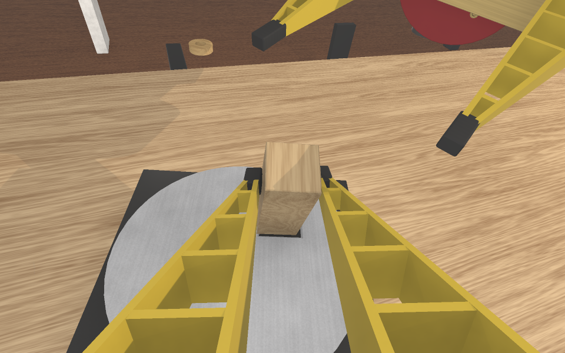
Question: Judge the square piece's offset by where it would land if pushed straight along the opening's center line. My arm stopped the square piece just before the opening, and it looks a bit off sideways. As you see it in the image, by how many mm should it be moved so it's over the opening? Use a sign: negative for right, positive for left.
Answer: -3 mm

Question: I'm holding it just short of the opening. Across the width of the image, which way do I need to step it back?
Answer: To the right.

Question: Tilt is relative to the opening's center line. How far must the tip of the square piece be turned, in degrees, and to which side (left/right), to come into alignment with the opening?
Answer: 3.9 degrees, right

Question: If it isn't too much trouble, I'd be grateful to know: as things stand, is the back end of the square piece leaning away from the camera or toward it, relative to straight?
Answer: Toward

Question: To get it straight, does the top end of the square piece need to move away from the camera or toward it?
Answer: Away
